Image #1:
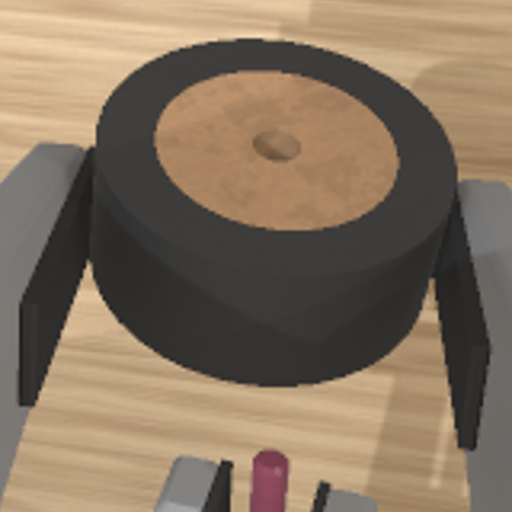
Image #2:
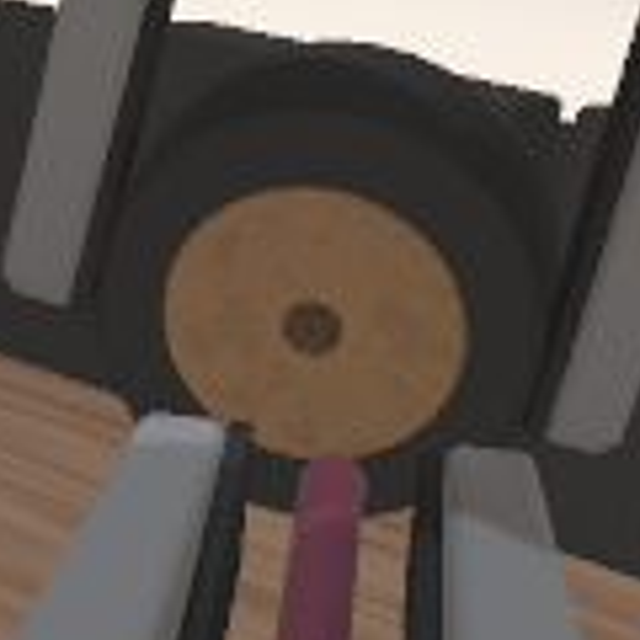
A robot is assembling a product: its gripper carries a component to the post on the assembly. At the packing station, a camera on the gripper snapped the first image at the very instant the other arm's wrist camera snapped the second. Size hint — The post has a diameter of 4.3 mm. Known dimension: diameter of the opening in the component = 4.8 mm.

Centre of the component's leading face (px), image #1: (258, 260)
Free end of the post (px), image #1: (271, 458)
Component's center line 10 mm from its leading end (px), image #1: (269, 190)
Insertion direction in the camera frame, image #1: [-0.04, 0.86, 0.50]
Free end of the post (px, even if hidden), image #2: (333, 479)
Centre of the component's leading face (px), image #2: (311, 329)
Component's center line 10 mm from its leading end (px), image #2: (332, 273)
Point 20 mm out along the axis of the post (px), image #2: (346, 372)
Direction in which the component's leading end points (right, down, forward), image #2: [-0.22, 0.47, -0.85]
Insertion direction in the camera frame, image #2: [-0.11, 0.36, -0.93]
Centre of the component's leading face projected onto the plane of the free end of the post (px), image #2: (287, 469)
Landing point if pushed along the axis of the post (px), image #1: (244, 455)
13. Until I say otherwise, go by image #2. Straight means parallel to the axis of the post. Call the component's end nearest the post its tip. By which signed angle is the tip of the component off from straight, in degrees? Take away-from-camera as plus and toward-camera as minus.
+8°
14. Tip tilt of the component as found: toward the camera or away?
As found, the tip is tilted 8° away from the camera.
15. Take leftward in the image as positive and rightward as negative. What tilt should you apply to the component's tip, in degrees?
-5°
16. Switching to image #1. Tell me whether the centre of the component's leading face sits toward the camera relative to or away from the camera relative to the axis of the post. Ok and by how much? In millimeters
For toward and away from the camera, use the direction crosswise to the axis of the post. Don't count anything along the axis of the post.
Away, 0.2 mm
